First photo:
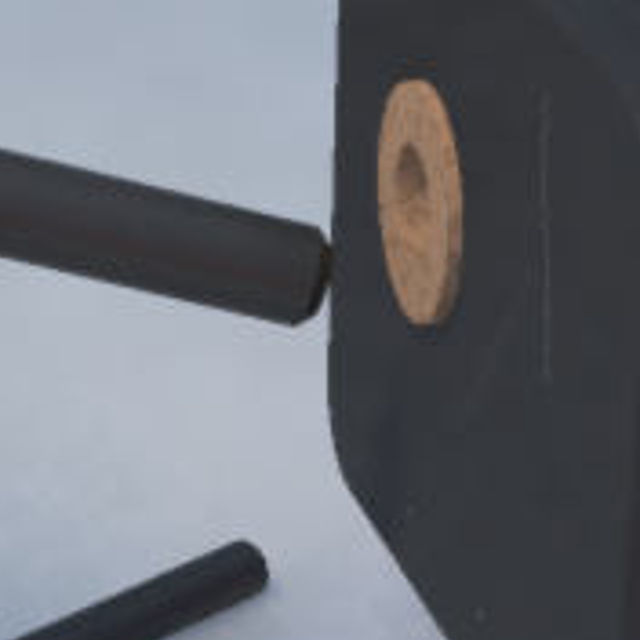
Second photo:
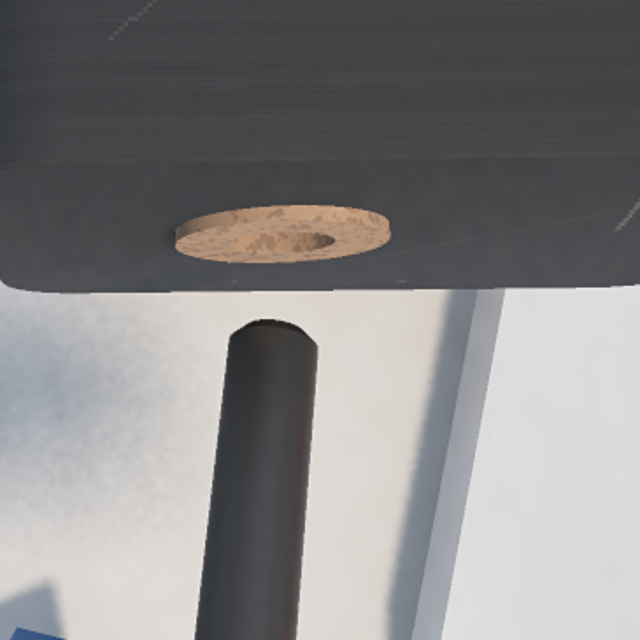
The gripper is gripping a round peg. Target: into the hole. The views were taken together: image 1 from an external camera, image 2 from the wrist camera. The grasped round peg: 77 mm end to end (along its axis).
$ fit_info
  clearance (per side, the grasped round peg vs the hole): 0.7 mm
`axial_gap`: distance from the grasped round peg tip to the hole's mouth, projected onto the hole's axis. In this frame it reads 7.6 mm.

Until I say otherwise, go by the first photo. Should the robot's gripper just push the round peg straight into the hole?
Not yet. Swing the round peg's rear end 17.4° down in the image and 4.0° towards the camera, pivoting on its tip. Move the round peg 5.9 mm up in the image and 2.5 mm towards the camera. Then guide it straight in.
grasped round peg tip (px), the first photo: (322, 281)
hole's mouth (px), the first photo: (411, 203)
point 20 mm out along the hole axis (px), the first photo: (179, 219)
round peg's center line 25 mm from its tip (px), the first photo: (32, 210)
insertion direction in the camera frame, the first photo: [0.96, -0.12, 0.27]
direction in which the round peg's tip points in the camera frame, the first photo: [0.95, 0.19, 0.25]
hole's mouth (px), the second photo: (281, 243)
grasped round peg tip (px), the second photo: (274, 331)
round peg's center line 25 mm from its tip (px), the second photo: (249, 591)
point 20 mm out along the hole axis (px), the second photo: (293, 459)
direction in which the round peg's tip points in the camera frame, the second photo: [0.17, -0.86, 0.49]
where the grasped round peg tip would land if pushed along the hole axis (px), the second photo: (270, 256)
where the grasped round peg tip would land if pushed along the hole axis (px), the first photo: (408, 274)

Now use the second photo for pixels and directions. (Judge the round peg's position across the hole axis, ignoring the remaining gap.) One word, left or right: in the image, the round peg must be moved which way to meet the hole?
right

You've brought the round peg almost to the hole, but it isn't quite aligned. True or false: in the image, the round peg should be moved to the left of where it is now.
False
